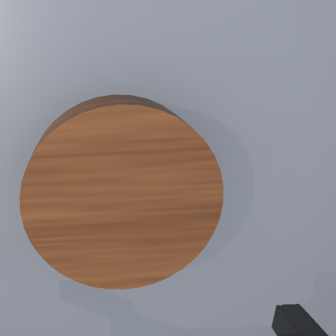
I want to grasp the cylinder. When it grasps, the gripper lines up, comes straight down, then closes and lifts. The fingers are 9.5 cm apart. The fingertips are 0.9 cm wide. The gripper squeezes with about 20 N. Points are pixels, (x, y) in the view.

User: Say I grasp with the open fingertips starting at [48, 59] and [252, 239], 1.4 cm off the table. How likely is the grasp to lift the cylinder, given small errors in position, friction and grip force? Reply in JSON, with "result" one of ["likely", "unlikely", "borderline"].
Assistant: {"result": "borderline"}
